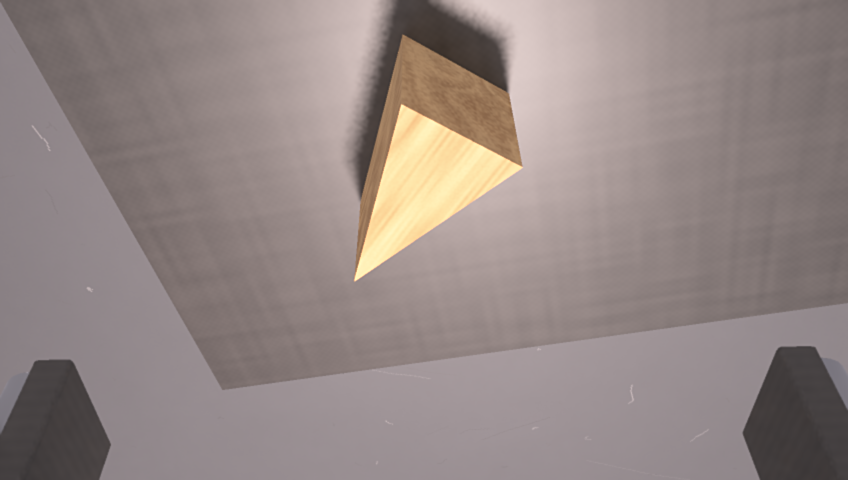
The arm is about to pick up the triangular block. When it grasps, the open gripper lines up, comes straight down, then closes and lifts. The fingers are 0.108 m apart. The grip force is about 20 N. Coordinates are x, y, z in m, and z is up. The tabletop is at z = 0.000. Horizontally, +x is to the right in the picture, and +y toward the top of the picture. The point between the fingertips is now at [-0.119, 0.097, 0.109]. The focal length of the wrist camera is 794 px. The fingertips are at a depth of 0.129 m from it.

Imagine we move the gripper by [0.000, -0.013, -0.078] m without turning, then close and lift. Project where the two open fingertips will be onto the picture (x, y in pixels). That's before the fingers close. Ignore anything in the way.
[202, 183] and [638, 175]

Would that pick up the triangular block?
Yes.

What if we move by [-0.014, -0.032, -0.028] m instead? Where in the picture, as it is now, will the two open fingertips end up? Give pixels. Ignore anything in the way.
[109, 391] and [611, 382]

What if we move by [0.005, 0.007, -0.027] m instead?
[156, 260] and [748, 249]

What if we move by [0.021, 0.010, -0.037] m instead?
[247, 212] and [814, 202]
